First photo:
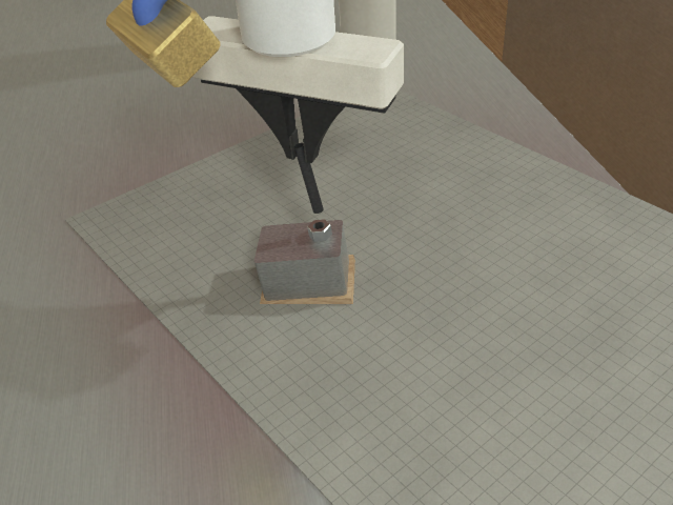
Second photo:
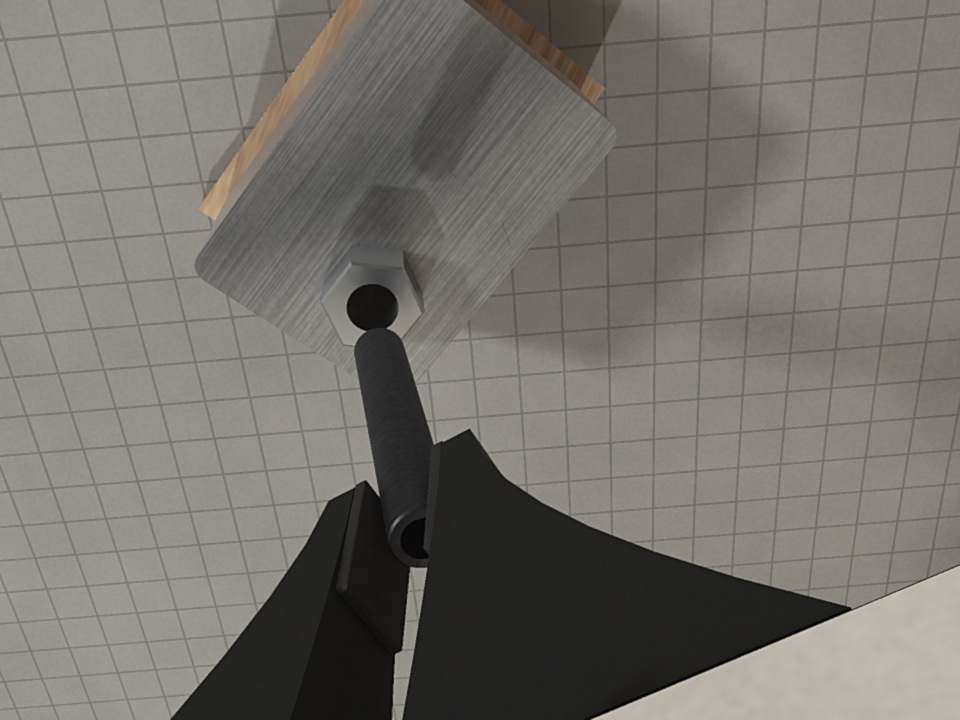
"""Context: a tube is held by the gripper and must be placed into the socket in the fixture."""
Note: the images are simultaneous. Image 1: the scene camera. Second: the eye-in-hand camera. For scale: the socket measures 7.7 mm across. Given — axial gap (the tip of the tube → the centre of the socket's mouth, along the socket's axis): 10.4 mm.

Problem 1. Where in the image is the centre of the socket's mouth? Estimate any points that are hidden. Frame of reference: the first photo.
x=318, y=225
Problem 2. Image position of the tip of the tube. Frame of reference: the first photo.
x=318, y=210
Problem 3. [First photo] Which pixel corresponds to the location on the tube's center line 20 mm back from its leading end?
x=310, y=184
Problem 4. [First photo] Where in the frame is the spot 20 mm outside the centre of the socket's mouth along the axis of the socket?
x=313, y=200
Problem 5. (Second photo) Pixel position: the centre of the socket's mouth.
x=372, y=308
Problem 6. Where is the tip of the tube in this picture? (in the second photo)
x=379, y=351
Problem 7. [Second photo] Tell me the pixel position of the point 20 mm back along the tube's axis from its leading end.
x=394, y=413
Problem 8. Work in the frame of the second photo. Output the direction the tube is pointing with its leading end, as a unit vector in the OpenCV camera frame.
[-0.18, -0.39, 0.90]
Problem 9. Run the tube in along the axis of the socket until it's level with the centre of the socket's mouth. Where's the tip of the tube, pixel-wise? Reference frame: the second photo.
x=379, y=322
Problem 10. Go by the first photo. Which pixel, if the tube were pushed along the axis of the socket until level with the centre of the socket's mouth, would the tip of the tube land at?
x=320, y=223
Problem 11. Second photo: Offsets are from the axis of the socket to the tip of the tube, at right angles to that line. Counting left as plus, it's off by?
-1 mm
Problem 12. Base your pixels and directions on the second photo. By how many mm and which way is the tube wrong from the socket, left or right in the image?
1 mm right
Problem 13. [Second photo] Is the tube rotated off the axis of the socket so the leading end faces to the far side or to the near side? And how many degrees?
3 degrees to the far side
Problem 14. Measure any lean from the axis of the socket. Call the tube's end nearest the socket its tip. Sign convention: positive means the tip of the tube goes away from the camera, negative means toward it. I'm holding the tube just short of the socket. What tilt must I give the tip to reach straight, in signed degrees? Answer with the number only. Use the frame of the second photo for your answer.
-3
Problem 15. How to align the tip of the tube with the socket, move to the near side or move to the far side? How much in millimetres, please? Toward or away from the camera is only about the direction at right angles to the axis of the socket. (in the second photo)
2 mm to the near side
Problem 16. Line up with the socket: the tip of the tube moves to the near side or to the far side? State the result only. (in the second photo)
near side
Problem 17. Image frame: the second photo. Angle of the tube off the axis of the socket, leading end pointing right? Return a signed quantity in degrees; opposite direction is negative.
-5
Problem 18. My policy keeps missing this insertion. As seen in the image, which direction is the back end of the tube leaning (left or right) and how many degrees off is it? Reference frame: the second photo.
Right, 5 degrees
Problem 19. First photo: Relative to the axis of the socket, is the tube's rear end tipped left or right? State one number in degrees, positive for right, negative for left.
-5
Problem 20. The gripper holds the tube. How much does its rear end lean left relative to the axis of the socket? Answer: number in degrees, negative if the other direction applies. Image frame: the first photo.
+5
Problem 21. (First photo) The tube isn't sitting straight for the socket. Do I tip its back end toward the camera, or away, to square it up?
Toward
